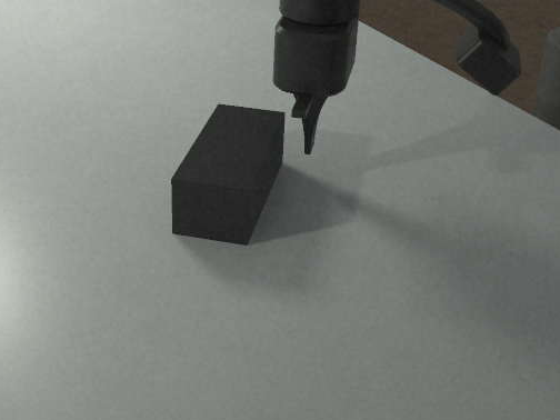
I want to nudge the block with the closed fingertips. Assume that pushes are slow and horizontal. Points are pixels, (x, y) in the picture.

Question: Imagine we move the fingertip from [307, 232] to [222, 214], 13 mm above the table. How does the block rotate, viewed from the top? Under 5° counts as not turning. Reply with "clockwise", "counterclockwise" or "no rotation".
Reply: clockwise

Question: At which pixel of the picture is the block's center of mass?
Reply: [231, 169]

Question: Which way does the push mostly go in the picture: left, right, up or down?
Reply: left
